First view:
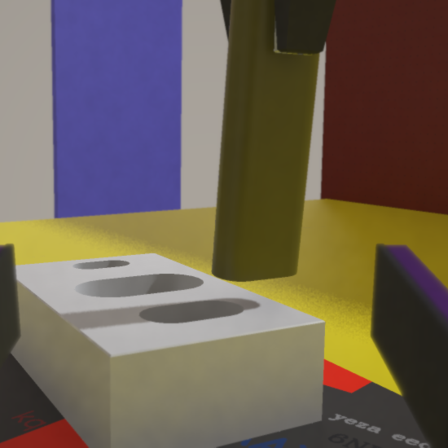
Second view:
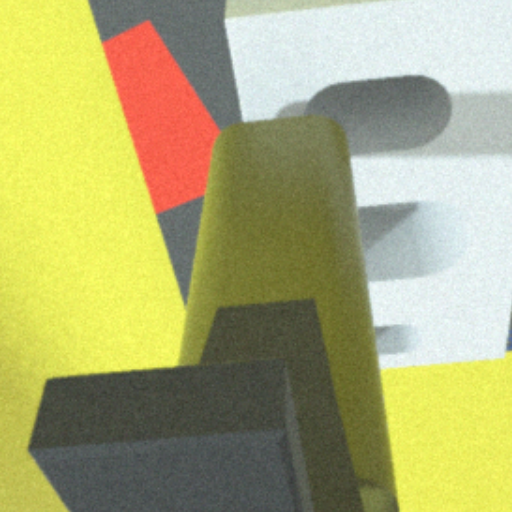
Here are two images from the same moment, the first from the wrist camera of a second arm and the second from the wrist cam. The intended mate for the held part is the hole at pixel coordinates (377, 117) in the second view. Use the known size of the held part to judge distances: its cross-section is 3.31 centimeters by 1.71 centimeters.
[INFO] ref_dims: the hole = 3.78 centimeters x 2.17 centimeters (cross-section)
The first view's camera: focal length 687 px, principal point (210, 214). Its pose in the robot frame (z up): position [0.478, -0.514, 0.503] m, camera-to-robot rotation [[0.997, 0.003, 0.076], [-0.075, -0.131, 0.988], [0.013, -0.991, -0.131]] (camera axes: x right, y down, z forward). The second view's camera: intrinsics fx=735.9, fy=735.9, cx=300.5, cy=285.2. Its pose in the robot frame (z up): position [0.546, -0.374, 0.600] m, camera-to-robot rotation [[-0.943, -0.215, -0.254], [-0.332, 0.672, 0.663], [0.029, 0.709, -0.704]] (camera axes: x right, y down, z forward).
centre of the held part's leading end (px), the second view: (280, 150)
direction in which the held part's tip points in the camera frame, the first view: [-0.07, 0.97, 0.23]
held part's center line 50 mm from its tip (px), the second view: (279, 278)
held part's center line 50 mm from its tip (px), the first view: (267, 131)
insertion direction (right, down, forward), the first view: [-0.01, 0.99, 0.13]
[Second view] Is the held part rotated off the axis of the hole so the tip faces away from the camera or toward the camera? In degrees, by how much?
away, 6 degrees
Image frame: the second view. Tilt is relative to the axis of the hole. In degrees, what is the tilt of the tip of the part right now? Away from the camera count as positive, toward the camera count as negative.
+6°
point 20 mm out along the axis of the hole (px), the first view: (193, 253)
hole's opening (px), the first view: (192, 311)
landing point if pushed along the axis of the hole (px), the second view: (280, 124)
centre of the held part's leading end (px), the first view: (254, 271)
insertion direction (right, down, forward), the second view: [-0.03, -0.71, 0.70]
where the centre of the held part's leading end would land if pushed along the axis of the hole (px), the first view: (254, 303)
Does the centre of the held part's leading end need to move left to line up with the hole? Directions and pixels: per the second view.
no
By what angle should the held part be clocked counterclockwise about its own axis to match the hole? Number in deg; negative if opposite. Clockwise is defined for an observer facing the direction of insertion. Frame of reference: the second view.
0
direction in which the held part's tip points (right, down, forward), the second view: [-0.02, -0.63, 0.78]
